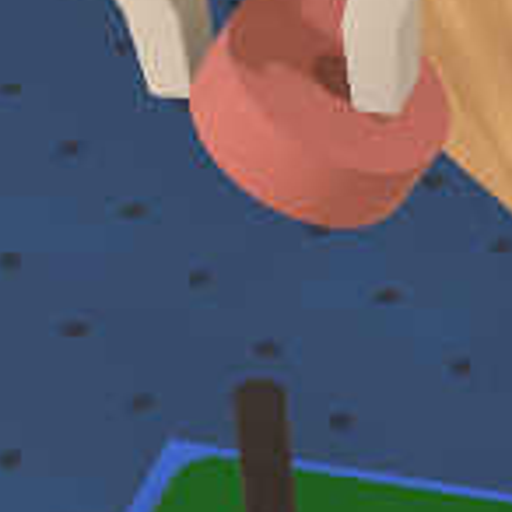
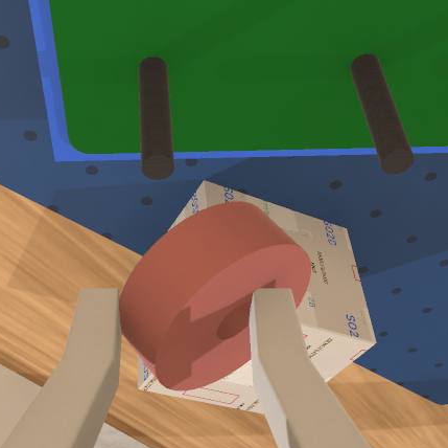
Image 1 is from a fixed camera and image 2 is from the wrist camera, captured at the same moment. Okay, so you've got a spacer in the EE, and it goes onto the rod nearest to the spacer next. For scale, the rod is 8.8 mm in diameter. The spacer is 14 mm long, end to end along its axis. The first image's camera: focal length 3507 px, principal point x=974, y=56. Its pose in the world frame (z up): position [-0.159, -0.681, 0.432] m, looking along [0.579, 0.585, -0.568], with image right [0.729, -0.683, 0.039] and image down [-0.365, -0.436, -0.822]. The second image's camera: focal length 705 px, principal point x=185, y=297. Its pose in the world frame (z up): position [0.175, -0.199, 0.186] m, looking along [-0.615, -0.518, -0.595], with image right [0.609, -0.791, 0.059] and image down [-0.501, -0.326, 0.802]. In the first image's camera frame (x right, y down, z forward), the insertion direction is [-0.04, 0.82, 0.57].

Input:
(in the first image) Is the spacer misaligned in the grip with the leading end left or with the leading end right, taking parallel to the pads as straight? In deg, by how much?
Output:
left, 35°

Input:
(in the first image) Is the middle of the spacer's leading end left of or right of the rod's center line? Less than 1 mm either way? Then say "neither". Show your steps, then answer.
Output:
Leading end at x=301, y=133, rod at x=258, y=395
Gap along the axis ≈ 46.8 mm
Pushed straight on, it lands at x=320, y=356
Its miss has a component of 64.9 px right
Scale that way ≈ 6.04 px/mm
Offset = 64.9 / 6.04 = 10.7 mm
Final answer: right

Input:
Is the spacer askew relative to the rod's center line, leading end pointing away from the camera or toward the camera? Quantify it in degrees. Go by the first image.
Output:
away, 12°

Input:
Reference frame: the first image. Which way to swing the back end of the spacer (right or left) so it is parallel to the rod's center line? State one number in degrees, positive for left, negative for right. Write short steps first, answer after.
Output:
Leading end at x=301, y=133
10 mm back along its center line: x=329, y=94
If it were straight, that would be at x=296, y=83
The difference has a component of 31.0 px right
At about 6.32 px/mm, that's 31.0 / 6.32 = 4.9 mm
Its back end leans asin(4.9 / 10) = 29° that way, so its leading end points left
Final answer: 29

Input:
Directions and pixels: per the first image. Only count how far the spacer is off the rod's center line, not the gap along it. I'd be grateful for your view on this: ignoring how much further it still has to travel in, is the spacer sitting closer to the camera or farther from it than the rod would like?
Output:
farther

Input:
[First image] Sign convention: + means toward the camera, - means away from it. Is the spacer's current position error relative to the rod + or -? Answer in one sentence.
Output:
The error is -.
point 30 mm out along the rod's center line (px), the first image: x=244, y=254
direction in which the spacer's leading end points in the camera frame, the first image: [-0.55, 0.65, 0.53]
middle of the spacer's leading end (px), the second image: x=195, y=277
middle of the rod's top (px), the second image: x=157, y=167
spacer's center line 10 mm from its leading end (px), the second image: x=223, y=308
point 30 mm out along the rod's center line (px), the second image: x=162, y=254
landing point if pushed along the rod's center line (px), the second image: x=183, y=131

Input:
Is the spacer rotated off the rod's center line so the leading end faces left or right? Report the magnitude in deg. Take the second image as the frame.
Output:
left, 31°
